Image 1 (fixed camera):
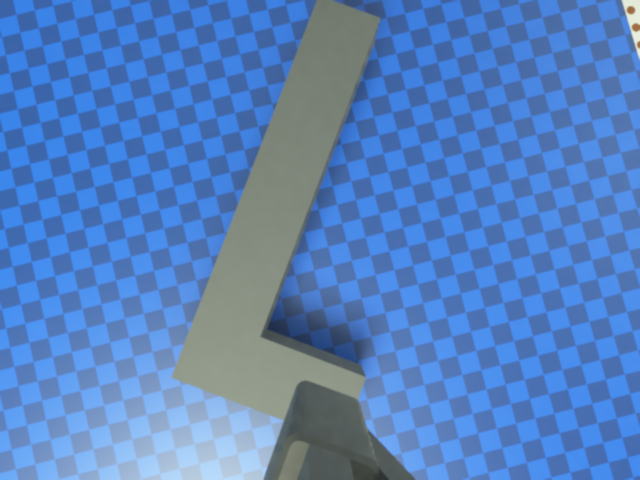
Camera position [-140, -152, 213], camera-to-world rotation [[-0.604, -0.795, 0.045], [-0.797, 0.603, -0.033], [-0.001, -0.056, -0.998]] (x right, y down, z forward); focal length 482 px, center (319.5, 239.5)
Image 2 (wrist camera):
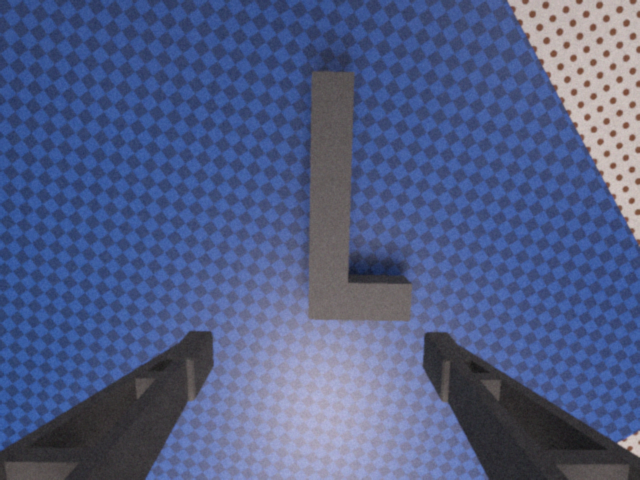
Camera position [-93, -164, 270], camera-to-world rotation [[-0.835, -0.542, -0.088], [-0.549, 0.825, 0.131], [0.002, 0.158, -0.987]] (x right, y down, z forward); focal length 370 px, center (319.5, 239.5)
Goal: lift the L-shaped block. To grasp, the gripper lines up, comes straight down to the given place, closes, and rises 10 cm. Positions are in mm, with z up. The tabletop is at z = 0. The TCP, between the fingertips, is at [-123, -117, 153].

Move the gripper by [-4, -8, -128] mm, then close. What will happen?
The fingers miss it, and close on air.

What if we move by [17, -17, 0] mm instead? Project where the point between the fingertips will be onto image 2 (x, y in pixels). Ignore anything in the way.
[302, 283]

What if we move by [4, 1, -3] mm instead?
[306, 341]

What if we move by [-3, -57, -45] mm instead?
[396, 202]

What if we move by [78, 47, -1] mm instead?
[47, 337]
